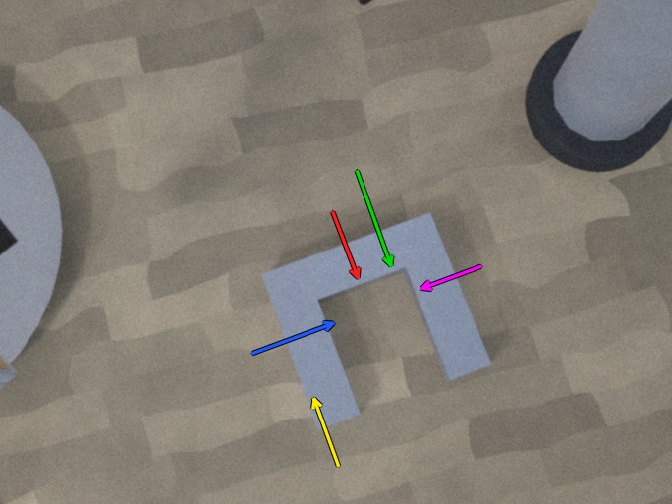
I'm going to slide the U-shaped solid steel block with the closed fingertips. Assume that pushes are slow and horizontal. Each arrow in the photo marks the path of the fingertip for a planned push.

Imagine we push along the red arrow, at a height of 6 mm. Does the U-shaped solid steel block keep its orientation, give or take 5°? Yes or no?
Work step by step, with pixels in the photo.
The push goes from (332, 212) to (357, 277).
In the photo, it goes mostly down.
The center of mass is at (370, 308).
The push's line passes through the center of mass.
Pushing down, through the center of mass, slides it with almost no turn.
Answer: Yes
